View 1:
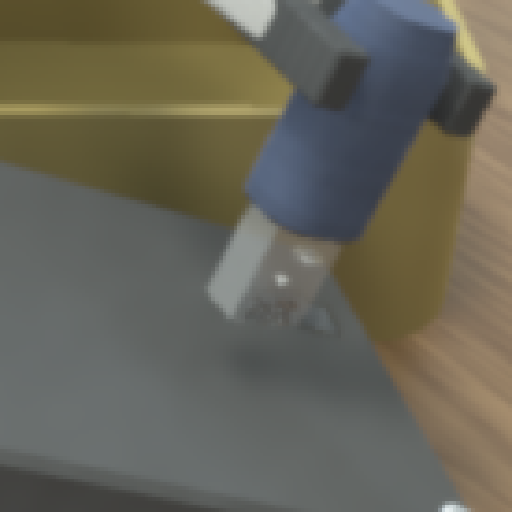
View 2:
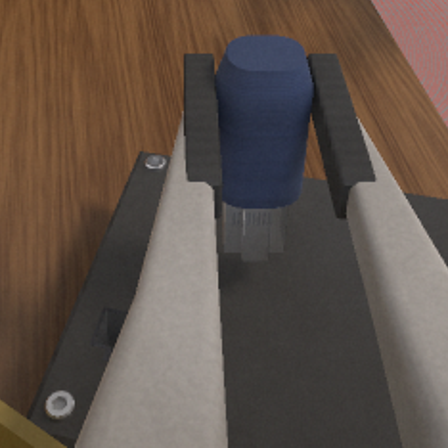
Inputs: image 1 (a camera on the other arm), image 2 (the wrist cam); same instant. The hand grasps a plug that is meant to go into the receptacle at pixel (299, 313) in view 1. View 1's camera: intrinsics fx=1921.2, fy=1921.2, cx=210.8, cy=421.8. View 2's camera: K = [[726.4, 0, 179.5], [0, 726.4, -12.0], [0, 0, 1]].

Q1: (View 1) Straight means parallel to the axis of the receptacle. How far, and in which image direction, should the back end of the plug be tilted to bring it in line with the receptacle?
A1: 1.6° to the right
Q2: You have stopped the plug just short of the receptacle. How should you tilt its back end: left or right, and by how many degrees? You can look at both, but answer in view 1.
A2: Right, 1.6°
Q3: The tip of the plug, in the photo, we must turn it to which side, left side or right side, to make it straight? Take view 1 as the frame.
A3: left
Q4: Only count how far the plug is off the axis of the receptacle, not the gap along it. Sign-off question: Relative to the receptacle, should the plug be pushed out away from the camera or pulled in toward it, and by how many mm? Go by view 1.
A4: Out away from the camera, 26.8 mm
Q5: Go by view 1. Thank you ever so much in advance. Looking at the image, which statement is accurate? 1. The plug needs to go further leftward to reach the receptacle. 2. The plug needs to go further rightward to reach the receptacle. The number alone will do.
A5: 2
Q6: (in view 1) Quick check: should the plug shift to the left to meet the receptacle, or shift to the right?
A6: It should shift to the right.
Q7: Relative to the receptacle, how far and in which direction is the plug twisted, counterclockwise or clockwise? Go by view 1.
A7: It's twisted 13.3° counterclockwise.
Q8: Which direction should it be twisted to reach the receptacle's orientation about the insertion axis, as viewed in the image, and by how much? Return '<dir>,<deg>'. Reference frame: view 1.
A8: clockwise,13.3
